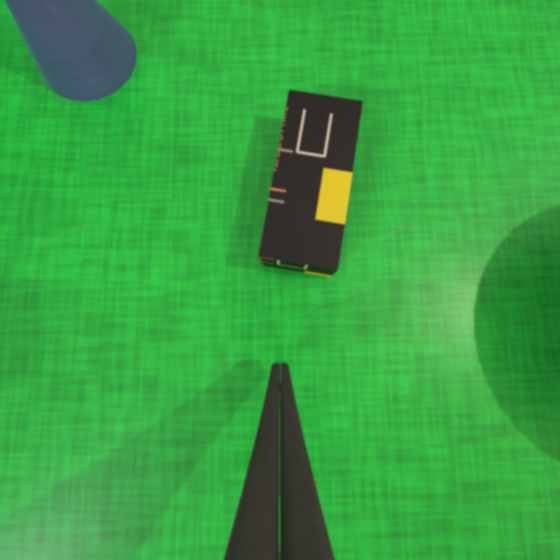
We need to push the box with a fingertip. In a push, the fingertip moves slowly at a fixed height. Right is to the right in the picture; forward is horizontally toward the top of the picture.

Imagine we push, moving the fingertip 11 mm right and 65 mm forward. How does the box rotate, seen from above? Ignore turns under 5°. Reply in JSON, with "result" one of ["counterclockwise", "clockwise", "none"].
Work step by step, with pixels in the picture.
The push goes from (280, 369) to (303, 224).
In the picture, it goes mostly up.
The center of mass is at (310, 186).
The push's line passes through the center of mass.
Pushing up, through the center of mass, slides it with almost no turn.
Answer: {"result": "none"}

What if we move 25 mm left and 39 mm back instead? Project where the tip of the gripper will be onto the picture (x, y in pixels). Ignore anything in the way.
(219, 464)
